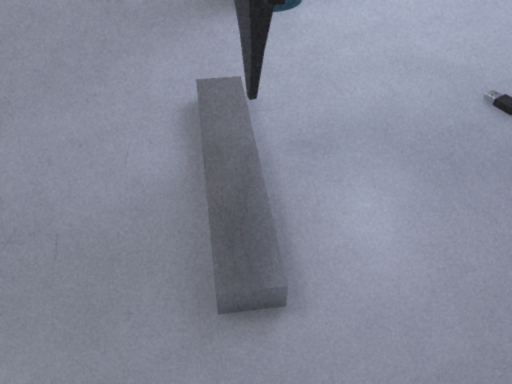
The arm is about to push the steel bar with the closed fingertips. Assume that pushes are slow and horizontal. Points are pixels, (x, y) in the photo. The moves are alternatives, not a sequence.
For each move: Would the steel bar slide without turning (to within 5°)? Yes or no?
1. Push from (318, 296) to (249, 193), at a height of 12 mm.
No
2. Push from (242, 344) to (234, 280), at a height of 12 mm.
Yes
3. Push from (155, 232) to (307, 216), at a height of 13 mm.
No
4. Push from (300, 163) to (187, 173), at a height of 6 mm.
No
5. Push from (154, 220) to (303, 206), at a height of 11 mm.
No
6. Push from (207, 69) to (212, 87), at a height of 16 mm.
Yes
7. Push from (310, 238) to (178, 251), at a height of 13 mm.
No
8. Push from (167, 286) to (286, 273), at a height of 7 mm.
No
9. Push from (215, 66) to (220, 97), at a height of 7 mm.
Yes
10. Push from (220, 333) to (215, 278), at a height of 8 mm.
Yes
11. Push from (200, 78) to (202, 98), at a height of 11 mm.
Yes
